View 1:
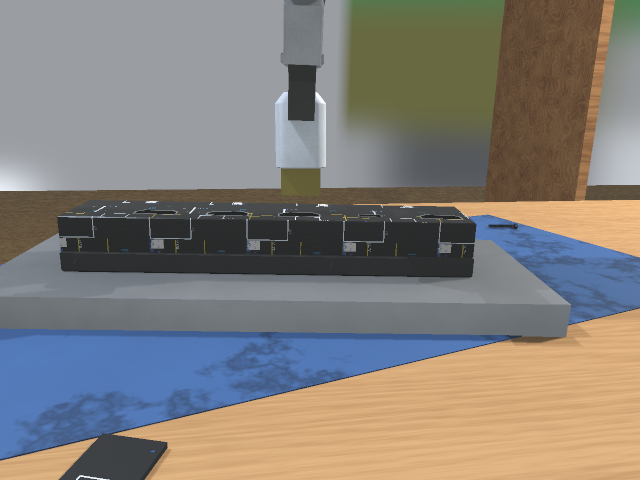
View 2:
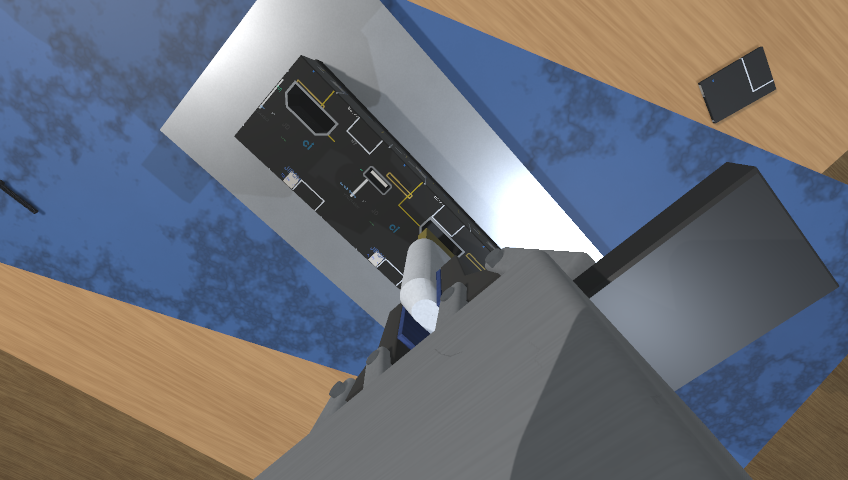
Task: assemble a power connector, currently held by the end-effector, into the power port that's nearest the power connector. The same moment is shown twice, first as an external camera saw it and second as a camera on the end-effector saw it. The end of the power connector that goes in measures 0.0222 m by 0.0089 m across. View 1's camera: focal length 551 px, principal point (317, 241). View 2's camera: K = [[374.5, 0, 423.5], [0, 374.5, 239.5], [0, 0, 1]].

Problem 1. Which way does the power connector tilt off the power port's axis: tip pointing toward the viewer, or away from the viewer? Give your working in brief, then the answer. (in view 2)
If it were straight, the power connector would be seen about 21° from end-on
It's seen about 23° from end-on
Its back end leans 23 - 21 = 2° away from the viewer, so its tip points toward the viewer
So: toward

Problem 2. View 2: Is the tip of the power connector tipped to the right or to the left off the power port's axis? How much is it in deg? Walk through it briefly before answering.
Tip at (436, 250)
50 mm back along its center line: (436, 310)
If it were straight, that would be at (437, 306)
The difference has a component of 0.5 px to the left
At about 3.09 px/mm, that's 0.5 / 3.09 = 0.2 mm
Its back end leans asin(0.2 / 50) = 0° that way
So: 0°

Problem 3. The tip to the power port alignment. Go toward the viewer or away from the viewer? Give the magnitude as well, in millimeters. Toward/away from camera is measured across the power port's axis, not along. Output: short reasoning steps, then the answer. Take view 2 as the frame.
View 2: tip at (436, 250), power port at (439, 242)
View 1: tip at (301, 194), power port at (299, 214)
Let g be the gap along the axis, d the offset away from view 2's camera, and s the offset to the right in view 2
s ≈ -1.3 mm
In view 2 it looks 3.9 mm out along the axis: 0.34 g + 0.94 d + 0.01 s = 3.9
In view 1 it looks 11.5 mm out along the axis: 0.98 g + 0.15 d - 0.16 s = 11.5
Solving: g = 11.5 mm, d = 0.0 mm
So: 0.0 mm
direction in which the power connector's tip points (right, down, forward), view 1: [0.00, 0.97, 0.24]
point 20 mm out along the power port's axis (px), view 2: (439, 258)
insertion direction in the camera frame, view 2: [0.03, -0.33, 0.94]
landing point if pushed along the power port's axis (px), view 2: (436, 242)
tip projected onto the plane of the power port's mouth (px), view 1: (300, 214)
